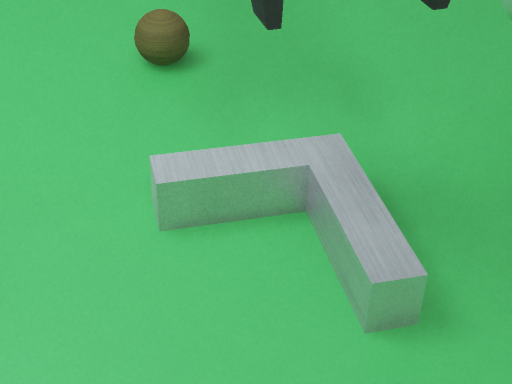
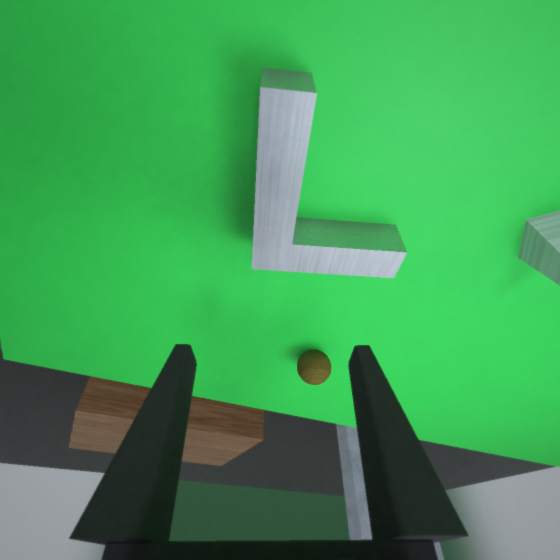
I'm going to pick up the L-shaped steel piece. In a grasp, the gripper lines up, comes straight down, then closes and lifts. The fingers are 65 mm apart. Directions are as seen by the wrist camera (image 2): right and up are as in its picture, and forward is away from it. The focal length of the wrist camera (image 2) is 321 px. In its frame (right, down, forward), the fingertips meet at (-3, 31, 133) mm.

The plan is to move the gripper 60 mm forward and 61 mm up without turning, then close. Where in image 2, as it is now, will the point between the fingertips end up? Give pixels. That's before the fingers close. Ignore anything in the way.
(274, 229)

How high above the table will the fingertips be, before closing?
17 mm

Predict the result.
A finger hits the L-shaped steel piece on the way in.
